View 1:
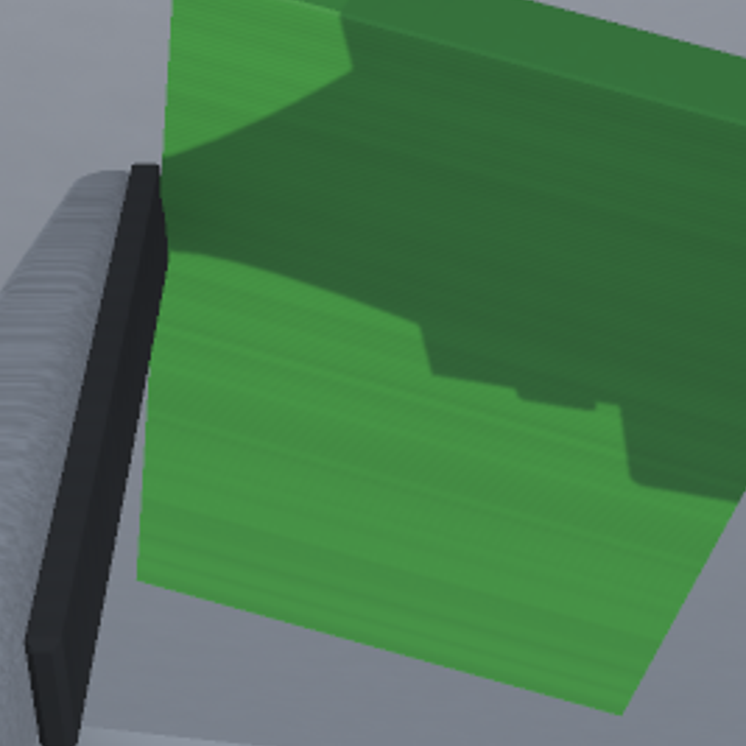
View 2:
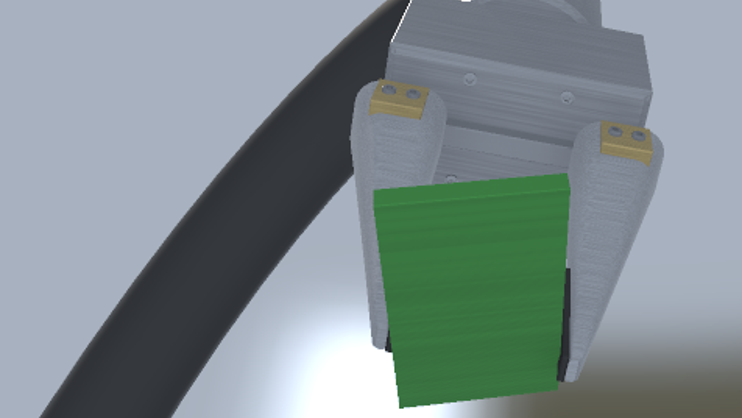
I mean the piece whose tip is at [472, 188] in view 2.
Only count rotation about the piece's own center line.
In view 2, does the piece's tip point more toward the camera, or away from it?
Toward
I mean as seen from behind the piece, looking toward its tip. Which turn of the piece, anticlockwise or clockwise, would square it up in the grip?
Anticlockwise
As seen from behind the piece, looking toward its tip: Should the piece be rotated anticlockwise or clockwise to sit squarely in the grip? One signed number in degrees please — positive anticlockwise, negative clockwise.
13
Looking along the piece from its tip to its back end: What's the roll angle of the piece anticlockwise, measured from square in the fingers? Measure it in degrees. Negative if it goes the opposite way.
13
